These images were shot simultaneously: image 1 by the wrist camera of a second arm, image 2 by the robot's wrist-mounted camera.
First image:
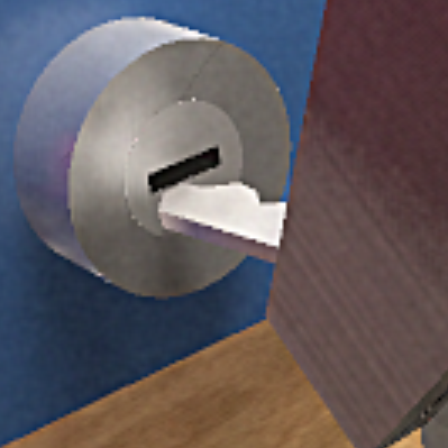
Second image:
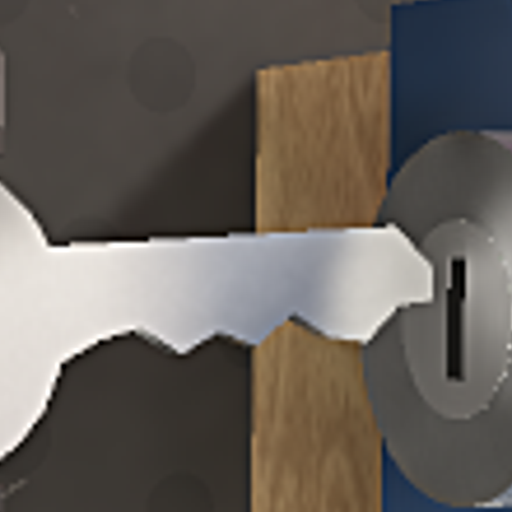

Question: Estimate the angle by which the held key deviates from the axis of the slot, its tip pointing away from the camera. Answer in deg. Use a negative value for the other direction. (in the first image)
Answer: -1
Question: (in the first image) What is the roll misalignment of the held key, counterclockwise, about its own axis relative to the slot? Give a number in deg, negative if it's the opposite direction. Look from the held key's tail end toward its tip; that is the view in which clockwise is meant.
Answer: 2
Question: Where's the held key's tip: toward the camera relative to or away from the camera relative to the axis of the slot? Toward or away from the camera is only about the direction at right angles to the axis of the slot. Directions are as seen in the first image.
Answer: toward
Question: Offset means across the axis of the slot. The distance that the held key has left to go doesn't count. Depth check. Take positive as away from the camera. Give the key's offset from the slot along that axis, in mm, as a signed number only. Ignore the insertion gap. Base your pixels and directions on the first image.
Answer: -1
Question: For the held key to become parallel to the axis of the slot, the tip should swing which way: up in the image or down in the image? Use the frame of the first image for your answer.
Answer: up
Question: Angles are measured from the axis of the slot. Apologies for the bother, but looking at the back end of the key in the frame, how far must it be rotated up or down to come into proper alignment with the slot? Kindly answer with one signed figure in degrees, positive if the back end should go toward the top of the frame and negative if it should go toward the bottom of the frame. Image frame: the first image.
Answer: -5°
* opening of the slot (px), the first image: (184, 169)
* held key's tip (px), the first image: (175, 196)
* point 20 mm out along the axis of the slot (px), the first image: (305, 223)
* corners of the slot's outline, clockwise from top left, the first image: (146, 174), (217, 145), (220, 165), (150, 194)
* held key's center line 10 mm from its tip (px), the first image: (238, 214)
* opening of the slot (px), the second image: (455, 319)
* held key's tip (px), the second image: (424, 283)
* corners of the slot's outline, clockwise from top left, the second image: (448, 258), (465, 258), (463, 380), (446, 379)
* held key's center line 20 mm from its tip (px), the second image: (186, 300)
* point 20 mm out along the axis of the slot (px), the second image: (209, 319)
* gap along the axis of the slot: 2 mm
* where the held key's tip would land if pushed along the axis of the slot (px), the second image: (445, 283)
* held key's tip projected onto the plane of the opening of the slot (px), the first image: (165, 191)
